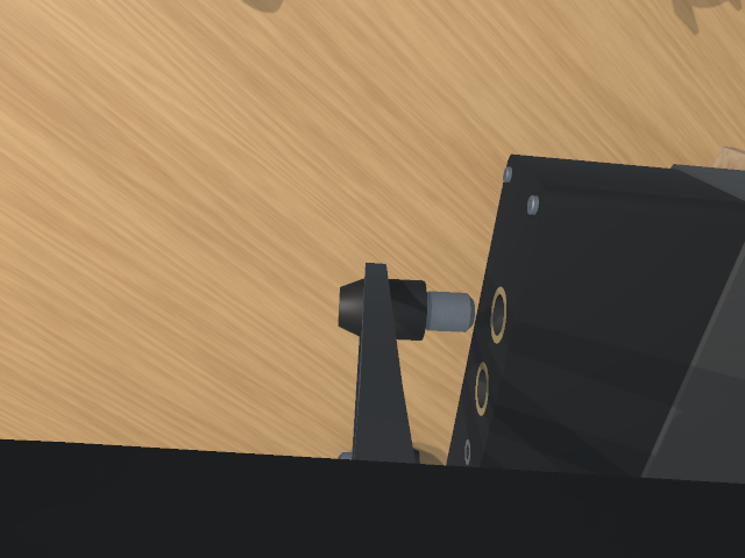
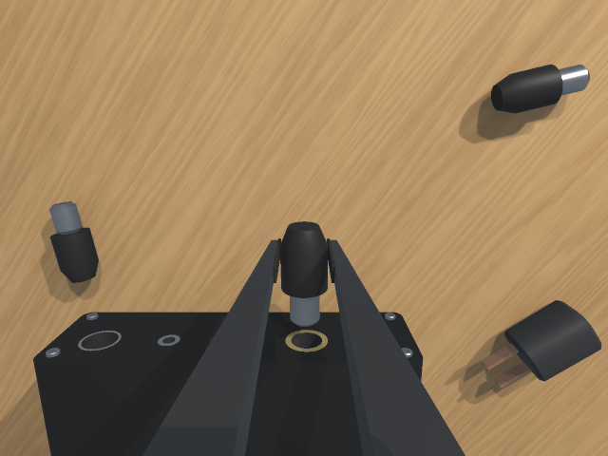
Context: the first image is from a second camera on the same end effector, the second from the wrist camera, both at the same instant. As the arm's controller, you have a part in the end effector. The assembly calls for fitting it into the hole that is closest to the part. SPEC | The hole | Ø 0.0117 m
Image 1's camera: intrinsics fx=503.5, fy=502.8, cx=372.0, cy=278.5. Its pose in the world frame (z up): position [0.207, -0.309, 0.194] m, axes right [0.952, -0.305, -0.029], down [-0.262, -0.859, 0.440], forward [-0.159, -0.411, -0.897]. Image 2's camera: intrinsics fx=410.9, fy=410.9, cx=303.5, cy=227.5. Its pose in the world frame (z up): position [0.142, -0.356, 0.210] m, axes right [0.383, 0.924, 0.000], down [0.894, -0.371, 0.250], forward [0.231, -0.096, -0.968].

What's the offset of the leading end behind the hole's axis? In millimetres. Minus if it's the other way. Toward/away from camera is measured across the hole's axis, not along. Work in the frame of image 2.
+1.0

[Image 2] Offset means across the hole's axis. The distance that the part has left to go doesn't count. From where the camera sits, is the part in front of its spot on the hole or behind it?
behind

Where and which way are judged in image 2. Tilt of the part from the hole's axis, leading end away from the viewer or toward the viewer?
Away
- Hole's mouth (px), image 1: (498, 315)
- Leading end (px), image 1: (471, 312)
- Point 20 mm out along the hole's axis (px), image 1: (427, 308)
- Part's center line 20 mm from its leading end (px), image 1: (400, 309)
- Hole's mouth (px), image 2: (306, 340)
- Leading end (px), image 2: (305, 321)
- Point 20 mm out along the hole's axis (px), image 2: (306, 290)
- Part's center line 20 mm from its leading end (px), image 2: (304, 272)
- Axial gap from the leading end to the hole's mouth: 7.3 mm
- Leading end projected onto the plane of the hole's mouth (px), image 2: (305, 339)
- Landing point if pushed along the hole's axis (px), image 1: (497, 315)

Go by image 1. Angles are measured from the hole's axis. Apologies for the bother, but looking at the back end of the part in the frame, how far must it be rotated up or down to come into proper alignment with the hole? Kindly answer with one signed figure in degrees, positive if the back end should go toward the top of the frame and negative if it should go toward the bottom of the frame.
+2.3°

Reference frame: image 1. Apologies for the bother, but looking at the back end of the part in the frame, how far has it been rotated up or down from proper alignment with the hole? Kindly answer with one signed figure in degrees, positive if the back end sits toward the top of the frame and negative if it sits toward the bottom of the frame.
-2.3°
